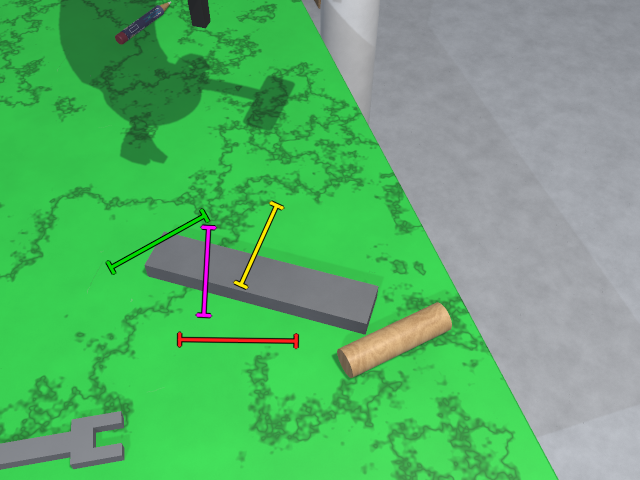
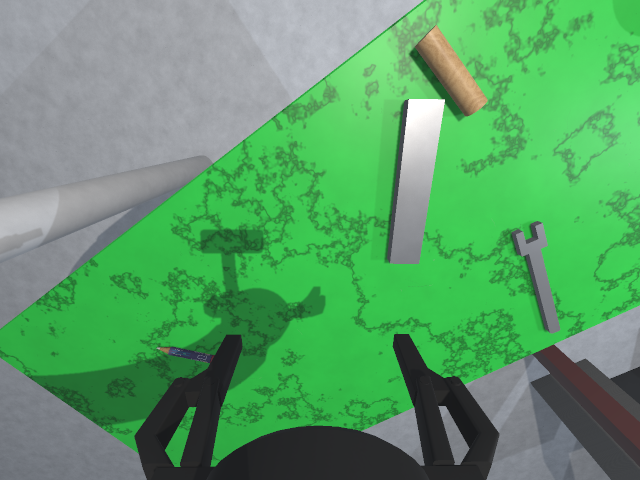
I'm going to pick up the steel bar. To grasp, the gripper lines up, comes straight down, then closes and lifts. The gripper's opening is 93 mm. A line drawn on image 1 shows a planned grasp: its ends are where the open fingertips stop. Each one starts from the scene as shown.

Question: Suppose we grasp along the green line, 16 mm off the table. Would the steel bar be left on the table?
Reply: Yes

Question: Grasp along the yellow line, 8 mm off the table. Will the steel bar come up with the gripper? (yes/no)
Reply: no

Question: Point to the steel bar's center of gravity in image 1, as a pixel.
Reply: (260, 281)
